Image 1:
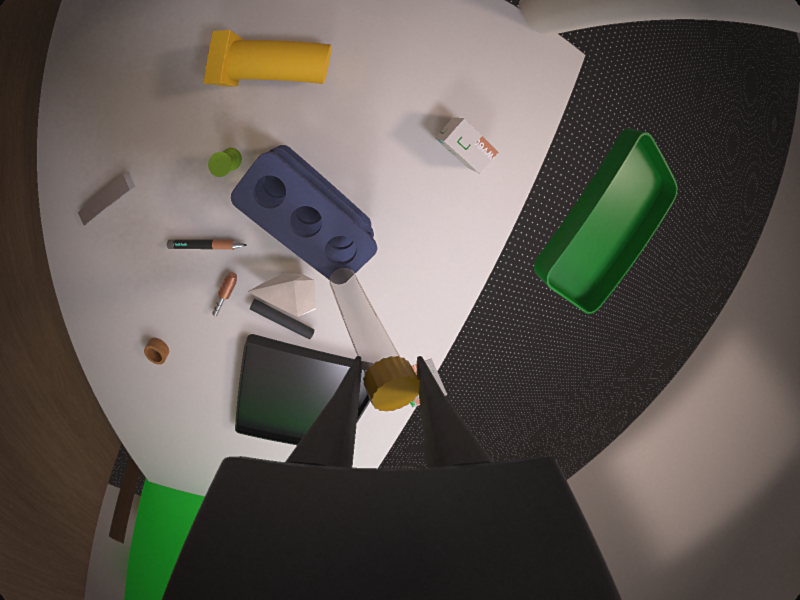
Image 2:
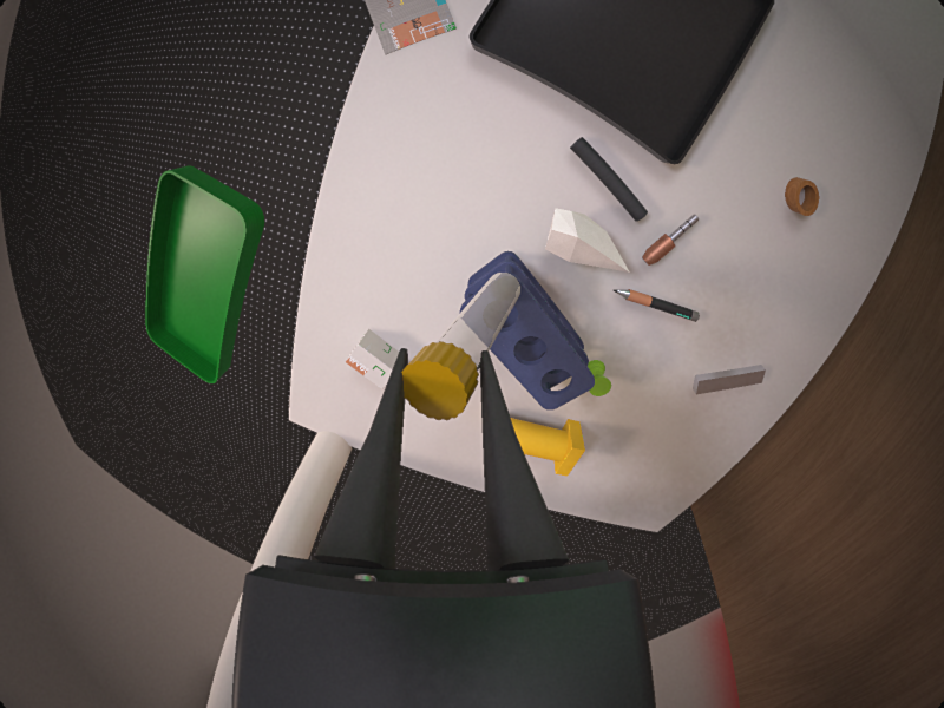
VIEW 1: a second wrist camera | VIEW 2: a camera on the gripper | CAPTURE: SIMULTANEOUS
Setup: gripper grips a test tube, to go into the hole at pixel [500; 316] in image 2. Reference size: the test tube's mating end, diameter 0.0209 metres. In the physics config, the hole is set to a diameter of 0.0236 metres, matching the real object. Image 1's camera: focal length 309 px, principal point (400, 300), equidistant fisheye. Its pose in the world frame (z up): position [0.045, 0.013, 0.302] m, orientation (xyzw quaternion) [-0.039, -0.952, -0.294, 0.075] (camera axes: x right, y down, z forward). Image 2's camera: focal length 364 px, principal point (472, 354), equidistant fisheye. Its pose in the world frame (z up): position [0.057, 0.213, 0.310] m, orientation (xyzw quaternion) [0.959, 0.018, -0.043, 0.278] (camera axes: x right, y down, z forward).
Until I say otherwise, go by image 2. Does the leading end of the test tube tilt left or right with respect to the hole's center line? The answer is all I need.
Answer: Right
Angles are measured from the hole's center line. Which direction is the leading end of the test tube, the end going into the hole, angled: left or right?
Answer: right
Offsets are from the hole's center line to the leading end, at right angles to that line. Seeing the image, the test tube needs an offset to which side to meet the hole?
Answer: The left
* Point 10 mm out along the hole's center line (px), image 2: (500, 323)
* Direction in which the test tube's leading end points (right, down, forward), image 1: [-0.37, -0.54, 0.75]
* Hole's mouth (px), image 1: (340, 250)
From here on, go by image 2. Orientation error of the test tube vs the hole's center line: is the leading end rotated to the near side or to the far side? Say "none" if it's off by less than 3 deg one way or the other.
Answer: none
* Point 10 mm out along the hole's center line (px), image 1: (340, 256)
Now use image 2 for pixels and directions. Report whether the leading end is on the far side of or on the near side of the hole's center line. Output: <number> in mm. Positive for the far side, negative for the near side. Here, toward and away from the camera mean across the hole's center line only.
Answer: -22
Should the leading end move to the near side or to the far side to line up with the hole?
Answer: Far side
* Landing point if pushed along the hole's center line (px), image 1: (342, 276)
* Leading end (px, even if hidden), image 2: (504, 288)
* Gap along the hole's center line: 4 mm
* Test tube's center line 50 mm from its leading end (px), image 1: (360, 318)
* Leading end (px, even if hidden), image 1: (342, 279)
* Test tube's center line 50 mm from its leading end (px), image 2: (481, 320)
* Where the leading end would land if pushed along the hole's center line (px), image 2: (504, 285)
